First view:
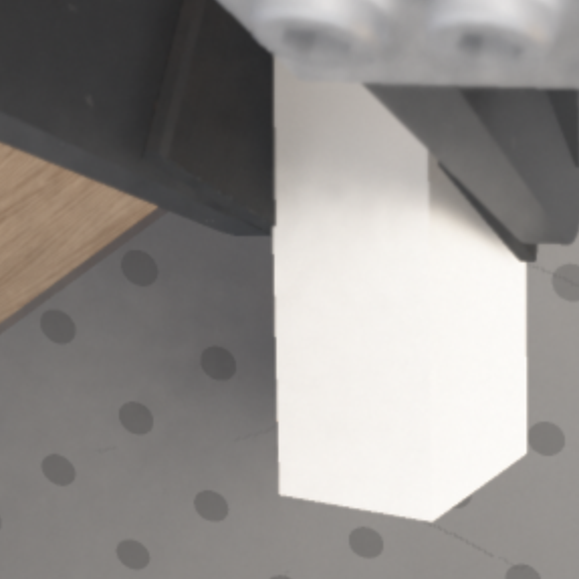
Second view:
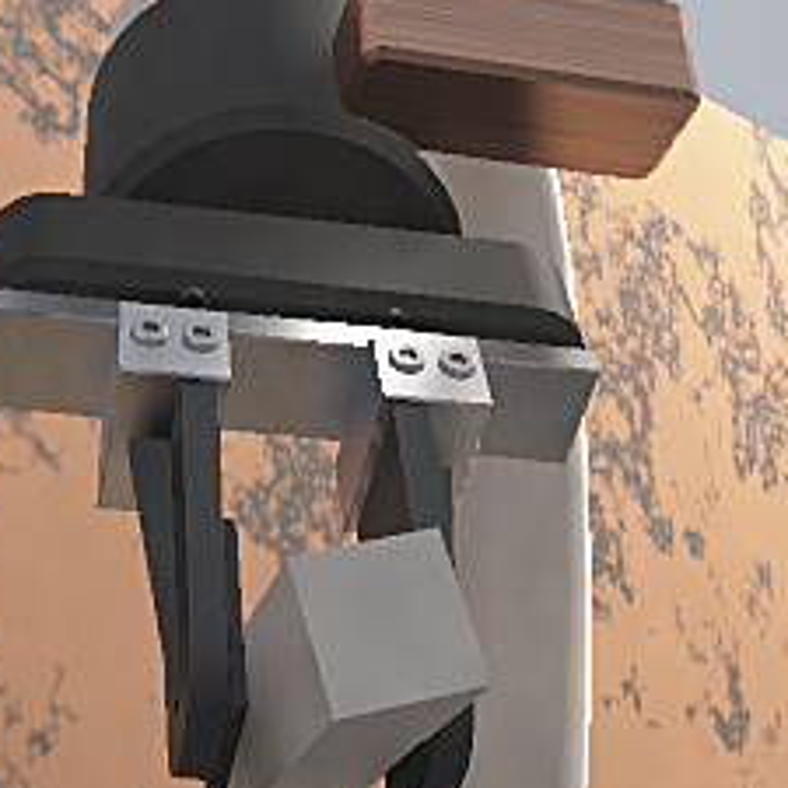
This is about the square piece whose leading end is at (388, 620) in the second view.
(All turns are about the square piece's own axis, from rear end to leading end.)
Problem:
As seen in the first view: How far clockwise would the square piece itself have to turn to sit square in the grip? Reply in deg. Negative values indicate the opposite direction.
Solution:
-17
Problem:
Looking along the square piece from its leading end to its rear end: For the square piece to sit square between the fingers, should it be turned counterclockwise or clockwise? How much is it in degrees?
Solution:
17 degrees clockwise
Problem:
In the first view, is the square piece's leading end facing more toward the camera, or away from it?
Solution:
away
